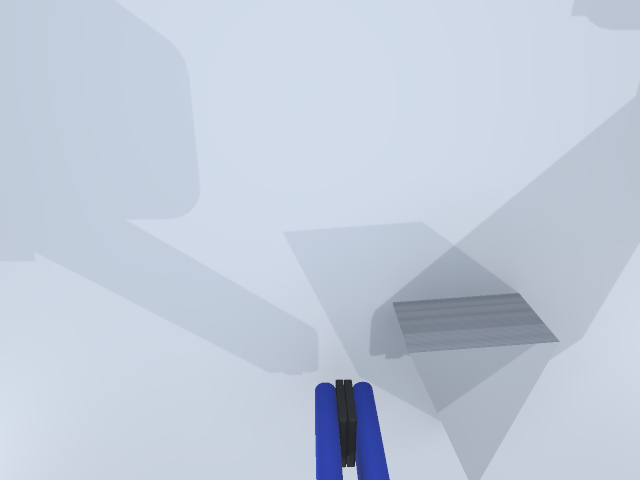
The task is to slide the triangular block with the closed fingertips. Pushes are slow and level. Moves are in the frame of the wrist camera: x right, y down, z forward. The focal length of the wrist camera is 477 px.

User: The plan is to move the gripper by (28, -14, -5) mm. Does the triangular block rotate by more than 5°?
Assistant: Yes

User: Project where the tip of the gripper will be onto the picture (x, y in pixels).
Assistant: (442, 358)

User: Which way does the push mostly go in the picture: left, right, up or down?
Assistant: right

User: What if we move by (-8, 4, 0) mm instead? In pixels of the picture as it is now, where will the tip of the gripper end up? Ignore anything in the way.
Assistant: (314, 415)

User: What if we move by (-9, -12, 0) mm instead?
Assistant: (313, 361)

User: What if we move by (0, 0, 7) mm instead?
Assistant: (341, 394)

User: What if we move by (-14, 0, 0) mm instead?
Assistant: (295, 401)

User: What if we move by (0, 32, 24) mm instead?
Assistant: (339, 468)
